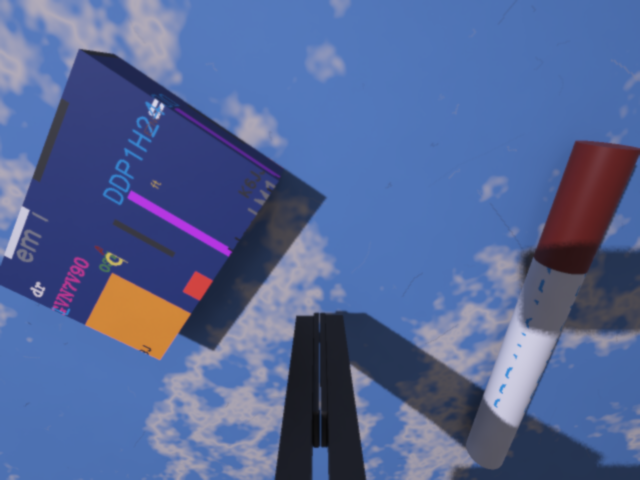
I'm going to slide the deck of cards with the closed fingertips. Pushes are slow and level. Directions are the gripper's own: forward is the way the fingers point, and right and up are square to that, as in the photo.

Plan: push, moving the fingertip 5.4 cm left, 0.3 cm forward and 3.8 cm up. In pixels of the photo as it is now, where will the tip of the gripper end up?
(154, 235)

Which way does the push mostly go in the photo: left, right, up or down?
left

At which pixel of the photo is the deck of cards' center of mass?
(140, 225)

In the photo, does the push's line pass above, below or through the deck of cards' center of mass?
Through it

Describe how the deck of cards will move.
It slides along with almost no turn.
